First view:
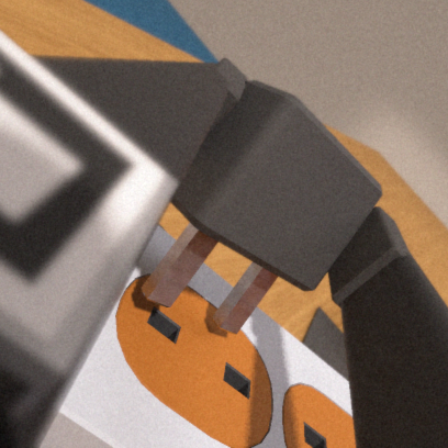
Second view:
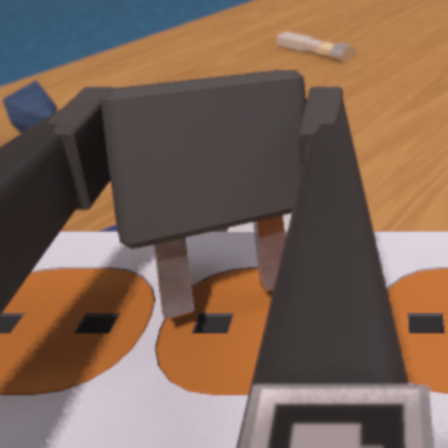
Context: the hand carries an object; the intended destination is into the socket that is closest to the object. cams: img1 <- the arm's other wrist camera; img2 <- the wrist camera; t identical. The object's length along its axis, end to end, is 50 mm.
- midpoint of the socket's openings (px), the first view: [201, 353]
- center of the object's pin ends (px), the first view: [191, 314]
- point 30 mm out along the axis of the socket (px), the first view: [296, 272]
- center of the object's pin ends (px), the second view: [228, 299]
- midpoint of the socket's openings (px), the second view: [261, 323]
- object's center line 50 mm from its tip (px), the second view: [203, 81]
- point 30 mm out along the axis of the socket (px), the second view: [249, 214]
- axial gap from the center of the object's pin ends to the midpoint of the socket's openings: 4 mm
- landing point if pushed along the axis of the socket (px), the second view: [230, 313]
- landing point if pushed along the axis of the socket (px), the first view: [178, 325]

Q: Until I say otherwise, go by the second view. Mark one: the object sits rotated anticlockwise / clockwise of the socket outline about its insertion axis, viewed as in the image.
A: anticlockwise

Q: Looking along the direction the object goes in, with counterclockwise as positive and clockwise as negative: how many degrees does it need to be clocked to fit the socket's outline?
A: -28°

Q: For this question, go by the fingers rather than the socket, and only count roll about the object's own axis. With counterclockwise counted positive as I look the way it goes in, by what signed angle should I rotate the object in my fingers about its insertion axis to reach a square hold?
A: -27°

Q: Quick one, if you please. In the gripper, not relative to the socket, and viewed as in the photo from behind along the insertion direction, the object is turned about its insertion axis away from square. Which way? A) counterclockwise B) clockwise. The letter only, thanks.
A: A

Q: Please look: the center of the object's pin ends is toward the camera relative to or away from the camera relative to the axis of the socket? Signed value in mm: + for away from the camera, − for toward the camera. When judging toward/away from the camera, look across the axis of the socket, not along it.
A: 5

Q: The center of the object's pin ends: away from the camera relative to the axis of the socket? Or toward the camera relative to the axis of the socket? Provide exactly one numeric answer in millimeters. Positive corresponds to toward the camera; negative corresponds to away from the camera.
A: -5

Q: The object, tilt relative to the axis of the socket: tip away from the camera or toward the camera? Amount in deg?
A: toward, 21°
